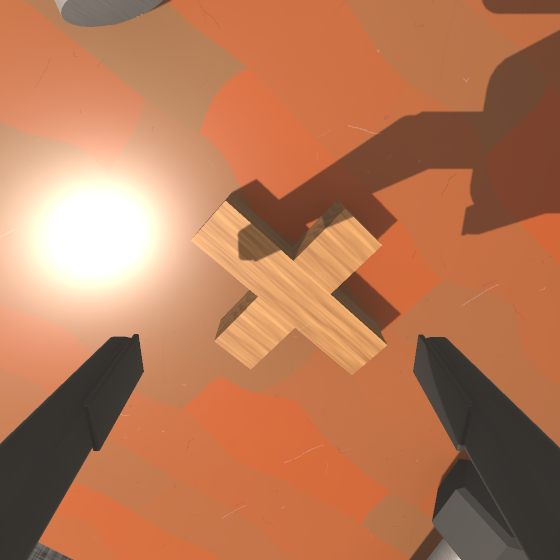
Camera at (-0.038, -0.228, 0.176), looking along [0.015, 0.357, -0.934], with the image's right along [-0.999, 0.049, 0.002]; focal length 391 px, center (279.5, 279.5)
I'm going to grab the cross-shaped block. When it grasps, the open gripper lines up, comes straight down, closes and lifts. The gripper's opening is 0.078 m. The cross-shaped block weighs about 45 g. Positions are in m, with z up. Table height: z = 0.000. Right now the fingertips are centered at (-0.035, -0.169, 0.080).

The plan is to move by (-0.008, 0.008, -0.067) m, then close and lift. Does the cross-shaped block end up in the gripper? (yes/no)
yes
